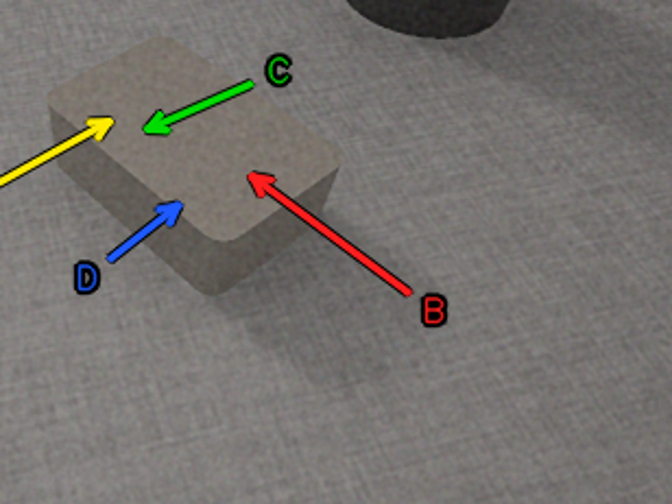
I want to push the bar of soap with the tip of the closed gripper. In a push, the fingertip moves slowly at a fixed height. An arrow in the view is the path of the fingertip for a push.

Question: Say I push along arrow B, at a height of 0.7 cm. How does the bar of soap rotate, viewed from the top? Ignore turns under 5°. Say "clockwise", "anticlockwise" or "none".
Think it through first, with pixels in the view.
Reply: The push goes from (408, 292) to (252, 176).
In the view, it goes mostly left.
The center of mass is at (185, 157). Projected to the push's height, it's at (184, 171).
The push's line passes above the center of mass.
Pushing left, above the center of mass, turns it counterclockwise.
Answer: anticlockwise
